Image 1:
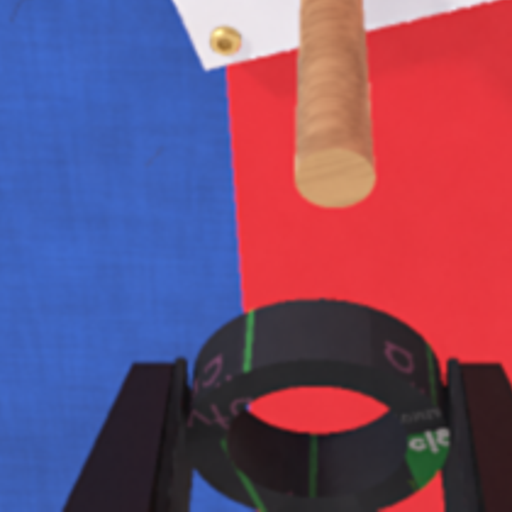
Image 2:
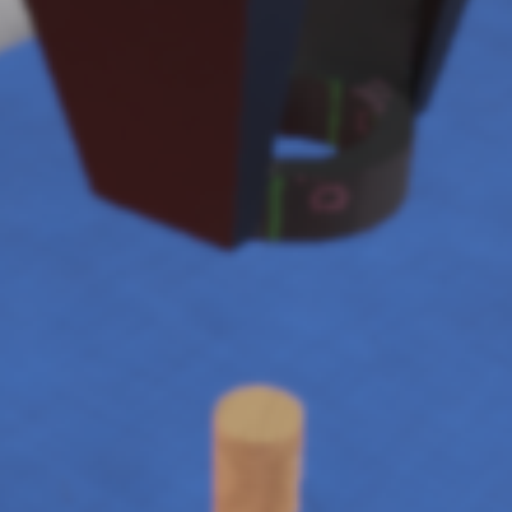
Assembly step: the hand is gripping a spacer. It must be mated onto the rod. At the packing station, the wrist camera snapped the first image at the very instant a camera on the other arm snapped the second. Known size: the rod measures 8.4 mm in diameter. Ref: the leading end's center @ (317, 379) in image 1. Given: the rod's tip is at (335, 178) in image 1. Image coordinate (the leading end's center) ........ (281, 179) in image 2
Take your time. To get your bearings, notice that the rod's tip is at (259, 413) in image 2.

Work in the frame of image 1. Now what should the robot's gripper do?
It's lined up and straight, so slide it straight on.
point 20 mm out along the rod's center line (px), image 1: (338, 340)
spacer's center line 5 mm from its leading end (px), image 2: (285, 123)
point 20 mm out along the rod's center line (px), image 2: (267, 229)
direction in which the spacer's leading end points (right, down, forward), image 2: [-0.07, 0.74, 0.67]
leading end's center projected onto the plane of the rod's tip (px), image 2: (270, 404)
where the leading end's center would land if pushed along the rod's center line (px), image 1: (317, 179)

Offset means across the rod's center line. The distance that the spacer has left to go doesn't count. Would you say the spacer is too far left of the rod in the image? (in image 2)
No
